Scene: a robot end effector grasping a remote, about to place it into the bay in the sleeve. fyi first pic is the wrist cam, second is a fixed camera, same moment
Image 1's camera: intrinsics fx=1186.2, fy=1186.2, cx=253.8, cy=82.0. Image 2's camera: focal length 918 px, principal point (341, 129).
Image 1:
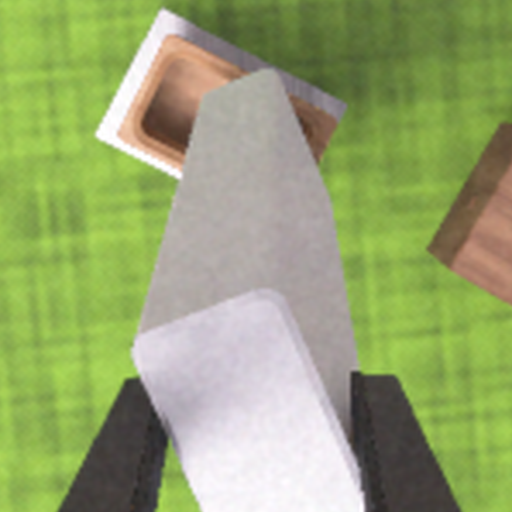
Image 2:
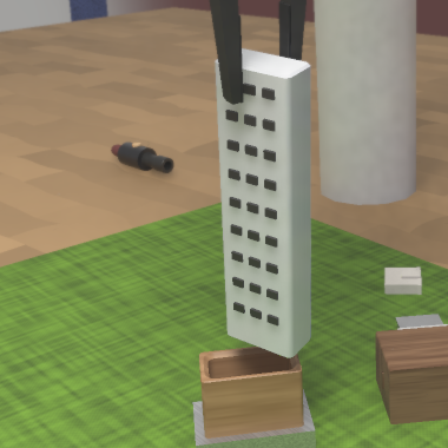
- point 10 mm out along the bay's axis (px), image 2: (248, 339)
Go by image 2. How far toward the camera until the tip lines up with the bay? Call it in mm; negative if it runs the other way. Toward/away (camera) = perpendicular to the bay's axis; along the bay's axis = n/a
0.6
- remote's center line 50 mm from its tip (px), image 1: (265, 231)
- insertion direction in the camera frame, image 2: [0.02, 0.97, 0.26]
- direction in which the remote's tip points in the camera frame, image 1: [0.01, -0.19, 0.98]
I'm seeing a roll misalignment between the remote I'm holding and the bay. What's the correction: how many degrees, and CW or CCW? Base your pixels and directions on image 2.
40° CCW
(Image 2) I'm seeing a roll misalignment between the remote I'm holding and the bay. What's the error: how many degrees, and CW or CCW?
40° CW
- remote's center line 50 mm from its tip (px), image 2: (266, 232)
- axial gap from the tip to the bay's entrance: 10.0 mm
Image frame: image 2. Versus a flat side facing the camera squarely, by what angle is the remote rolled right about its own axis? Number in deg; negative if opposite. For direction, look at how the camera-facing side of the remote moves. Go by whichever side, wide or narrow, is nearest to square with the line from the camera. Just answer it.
-34
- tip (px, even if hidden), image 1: (266, 152)
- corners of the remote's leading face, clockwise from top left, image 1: (203, 97), (271, 69), (328, 206), (261, 232)
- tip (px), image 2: (268, 337)
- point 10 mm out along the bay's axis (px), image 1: (229, 133)
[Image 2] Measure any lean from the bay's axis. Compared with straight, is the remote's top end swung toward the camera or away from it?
The top end is swung toward the camera.
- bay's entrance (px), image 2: (249, 361)
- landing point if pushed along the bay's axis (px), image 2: (269, 359)
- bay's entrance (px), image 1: (227, 129)
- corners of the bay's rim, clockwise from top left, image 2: (207, 355), (287, 346), (293, 367), (209, 377)
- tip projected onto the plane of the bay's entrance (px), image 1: (263, 147)
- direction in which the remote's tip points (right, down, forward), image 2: [-0.01, 0.91, 0.42]
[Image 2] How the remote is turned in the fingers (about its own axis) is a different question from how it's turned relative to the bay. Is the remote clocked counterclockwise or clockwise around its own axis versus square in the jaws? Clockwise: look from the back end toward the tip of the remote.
counterclockwise
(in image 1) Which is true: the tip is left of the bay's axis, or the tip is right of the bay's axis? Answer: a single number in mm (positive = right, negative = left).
7.4
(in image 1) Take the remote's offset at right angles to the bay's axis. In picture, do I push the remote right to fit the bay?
No
